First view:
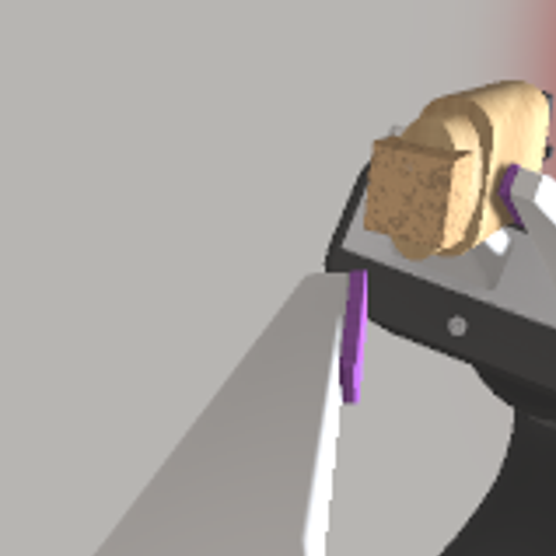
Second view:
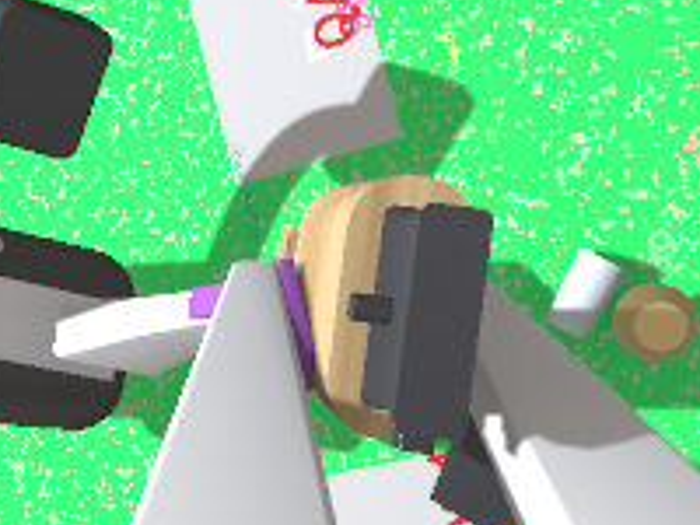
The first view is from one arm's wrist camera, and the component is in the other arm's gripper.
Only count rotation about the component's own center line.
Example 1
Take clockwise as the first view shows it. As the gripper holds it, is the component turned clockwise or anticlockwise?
anticlockwise
